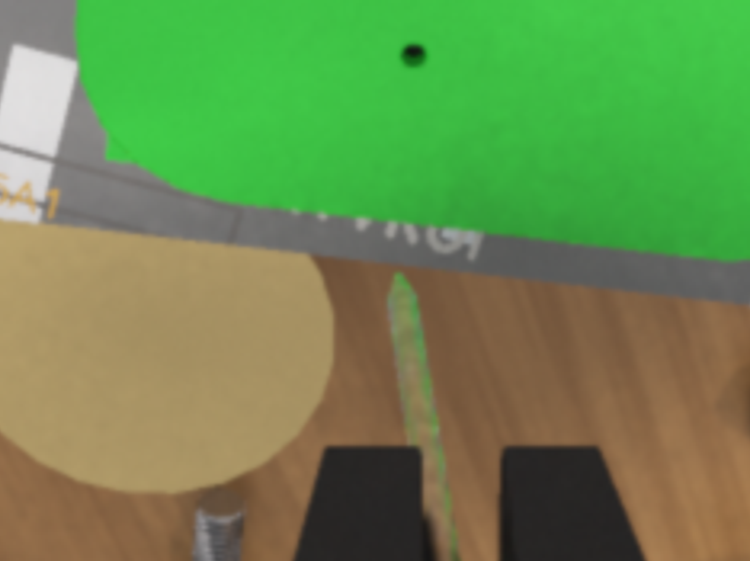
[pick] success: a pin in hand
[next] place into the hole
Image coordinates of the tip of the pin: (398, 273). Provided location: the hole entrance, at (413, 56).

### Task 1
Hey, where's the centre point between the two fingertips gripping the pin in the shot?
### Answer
(459, 541)
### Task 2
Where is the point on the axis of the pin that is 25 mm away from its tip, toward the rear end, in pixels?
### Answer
(437, 528)
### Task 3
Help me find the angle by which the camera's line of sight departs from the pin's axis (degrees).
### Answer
37°
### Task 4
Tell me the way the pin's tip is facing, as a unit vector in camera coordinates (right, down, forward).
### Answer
[-0.09, -0.46, 0.88]
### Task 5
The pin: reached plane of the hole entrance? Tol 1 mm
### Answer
no
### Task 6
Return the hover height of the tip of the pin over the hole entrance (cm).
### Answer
4.21 cm
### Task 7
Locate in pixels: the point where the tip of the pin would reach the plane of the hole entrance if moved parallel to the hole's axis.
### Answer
(398, 56)
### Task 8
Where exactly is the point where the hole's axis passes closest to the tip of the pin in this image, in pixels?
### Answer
(418, 273)
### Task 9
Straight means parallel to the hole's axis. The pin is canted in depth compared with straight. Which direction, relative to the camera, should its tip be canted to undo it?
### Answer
Away from the camera
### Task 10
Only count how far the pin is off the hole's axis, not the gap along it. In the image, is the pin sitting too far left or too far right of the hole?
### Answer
Left
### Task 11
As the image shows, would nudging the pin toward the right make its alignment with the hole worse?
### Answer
No
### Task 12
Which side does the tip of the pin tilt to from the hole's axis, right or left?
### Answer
left
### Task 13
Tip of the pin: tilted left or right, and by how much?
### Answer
Left by 5°
